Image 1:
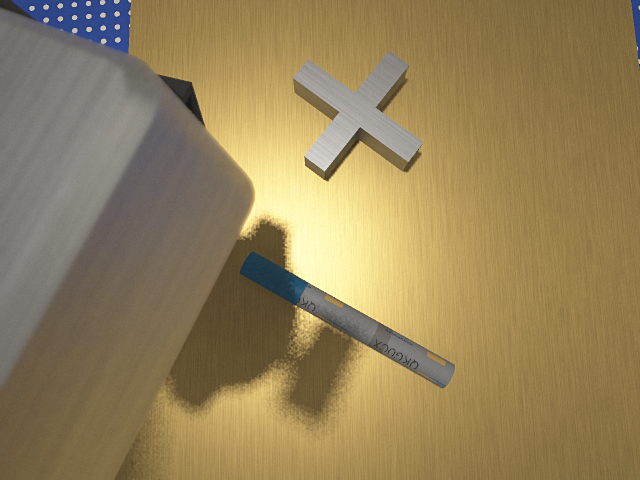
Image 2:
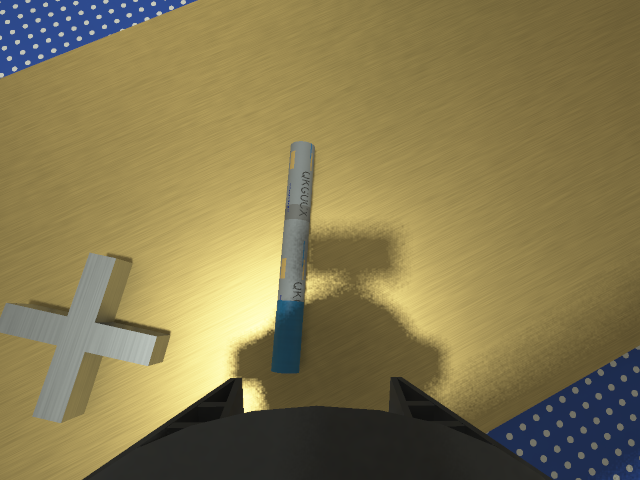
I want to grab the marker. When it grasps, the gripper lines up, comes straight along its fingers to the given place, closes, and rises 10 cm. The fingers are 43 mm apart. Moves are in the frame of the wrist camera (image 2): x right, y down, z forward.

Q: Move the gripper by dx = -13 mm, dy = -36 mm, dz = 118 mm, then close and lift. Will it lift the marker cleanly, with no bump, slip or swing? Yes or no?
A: Yes

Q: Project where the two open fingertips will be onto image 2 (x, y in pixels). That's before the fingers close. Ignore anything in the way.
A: (262, 258) and (332, 257)

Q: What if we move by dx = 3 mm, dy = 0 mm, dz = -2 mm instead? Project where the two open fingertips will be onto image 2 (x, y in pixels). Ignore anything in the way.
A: (251, 400) and (400, 400)

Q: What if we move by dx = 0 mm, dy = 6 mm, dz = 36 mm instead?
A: (262, 373) and (372, 373)

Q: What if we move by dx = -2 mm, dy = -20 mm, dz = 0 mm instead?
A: (238, 332) and (384, 331)

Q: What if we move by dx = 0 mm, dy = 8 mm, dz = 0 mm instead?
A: (243, 426) and (389, 425)

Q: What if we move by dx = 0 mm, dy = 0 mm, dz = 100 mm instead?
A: (280, 322) and (356, 322)

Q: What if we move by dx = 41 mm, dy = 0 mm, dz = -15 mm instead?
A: (392, 423) and (560, 422)

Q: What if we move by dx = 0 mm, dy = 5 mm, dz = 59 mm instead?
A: (270, 353) and (364, 353)
